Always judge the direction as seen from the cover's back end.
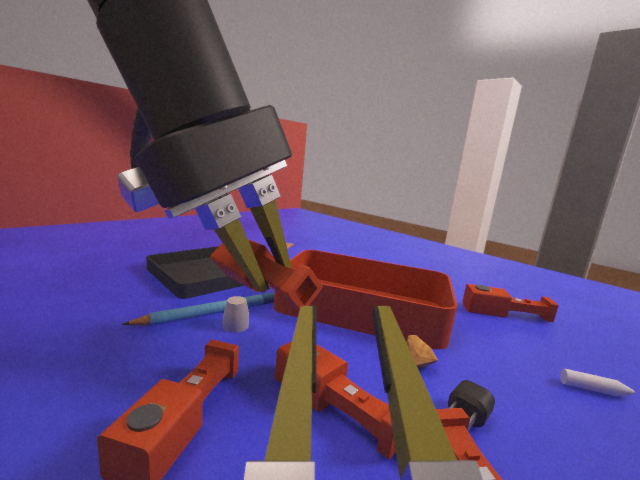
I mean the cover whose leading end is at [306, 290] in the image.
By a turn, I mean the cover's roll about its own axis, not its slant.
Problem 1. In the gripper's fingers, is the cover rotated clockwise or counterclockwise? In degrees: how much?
Clockwise, 20°

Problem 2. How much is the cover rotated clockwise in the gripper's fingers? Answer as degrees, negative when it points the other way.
20
